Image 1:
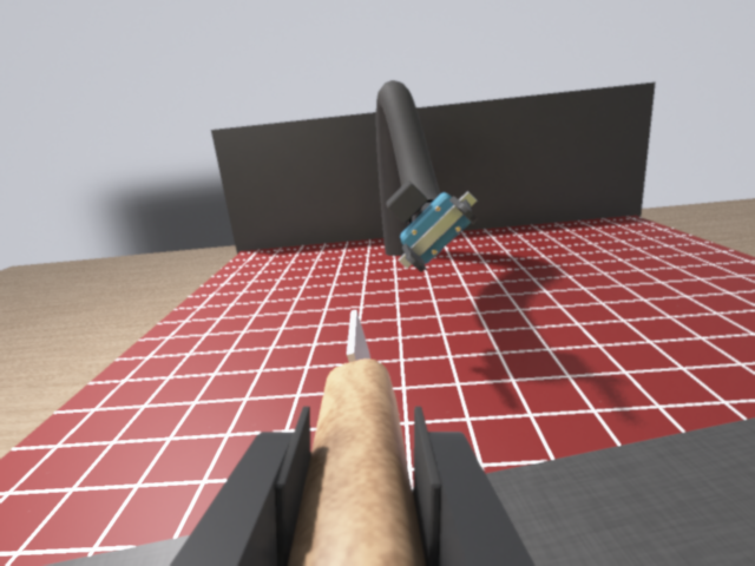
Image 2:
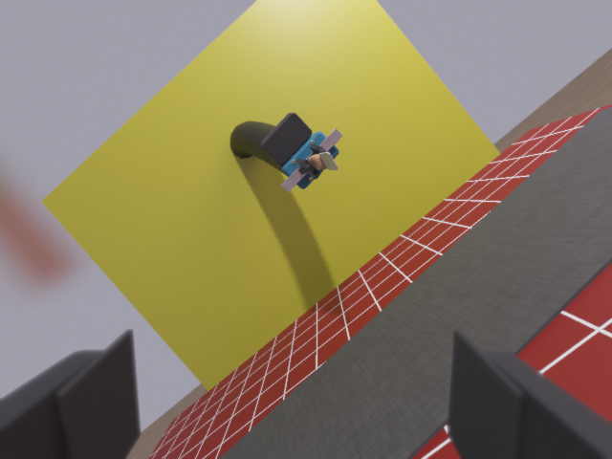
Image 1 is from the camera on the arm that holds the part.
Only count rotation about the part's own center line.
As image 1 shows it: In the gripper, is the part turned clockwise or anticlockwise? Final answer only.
Anticlockwise
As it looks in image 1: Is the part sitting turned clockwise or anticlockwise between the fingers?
Anticlockwise
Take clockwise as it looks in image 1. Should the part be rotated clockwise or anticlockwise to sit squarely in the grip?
Clockwise
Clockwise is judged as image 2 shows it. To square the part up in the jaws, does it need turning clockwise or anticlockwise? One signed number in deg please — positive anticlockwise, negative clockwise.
15
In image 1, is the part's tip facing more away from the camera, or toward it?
Away
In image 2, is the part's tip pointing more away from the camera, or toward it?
Toward
